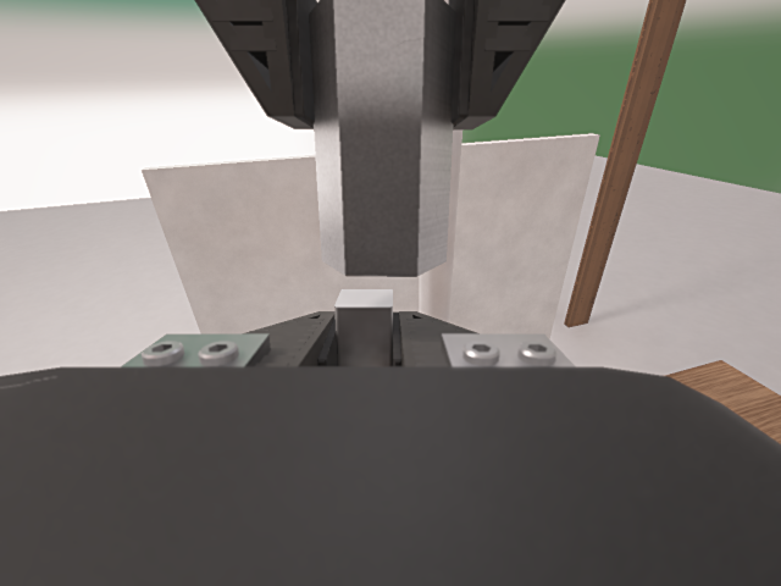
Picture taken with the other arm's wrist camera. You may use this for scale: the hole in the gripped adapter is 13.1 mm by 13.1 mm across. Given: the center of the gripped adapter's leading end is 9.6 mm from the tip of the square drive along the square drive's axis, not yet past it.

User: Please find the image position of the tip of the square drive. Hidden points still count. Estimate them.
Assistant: (365, 297)
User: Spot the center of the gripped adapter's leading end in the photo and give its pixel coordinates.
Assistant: (383, 262)
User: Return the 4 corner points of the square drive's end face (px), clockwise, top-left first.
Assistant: (341, 289), (392, 289), (393, 307), (333, 307)
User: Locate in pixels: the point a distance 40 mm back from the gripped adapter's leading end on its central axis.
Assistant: (382, 36)
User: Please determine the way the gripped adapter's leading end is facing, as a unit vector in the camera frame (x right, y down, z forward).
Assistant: [0.00, 0.95, 0.31]
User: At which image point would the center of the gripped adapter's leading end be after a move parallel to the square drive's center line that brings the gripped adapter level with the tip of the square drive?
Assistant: (384, 306)
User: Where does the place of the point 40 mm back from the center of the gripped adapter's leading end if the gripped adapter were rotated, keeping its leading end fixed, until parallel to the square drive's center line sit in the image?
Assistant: (382, 36)
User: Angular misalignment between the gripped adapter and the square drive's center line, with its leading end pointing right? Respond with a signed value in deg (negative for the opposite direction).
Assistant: 0
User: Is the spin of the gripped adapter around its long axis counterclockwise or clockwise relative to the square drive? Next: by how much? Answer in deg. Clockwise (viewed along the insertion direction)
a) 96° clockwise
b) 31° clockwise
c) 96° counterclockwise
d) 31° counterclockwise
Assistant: b
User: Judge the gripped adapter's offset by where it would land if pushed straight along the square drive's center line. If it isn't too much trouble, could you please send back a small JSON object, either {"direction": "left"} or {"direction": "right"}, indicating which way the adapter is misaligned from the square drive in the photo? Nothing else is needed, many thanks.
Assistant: {"direction": "right"}
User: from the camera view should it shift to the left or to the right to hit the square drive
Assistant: to the left
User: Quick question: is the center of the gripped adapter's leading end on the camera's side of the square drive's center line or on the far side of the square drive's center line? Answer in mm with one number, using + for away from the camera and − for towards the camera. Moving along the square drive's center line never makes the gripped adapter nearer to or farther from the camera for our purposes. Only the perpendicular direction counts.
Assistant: -6
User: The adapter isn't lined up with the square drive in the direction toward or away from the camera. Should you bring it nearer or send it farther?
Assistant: Farther
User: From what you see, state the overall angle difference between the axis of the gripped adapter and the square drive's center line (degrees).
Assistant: 0°
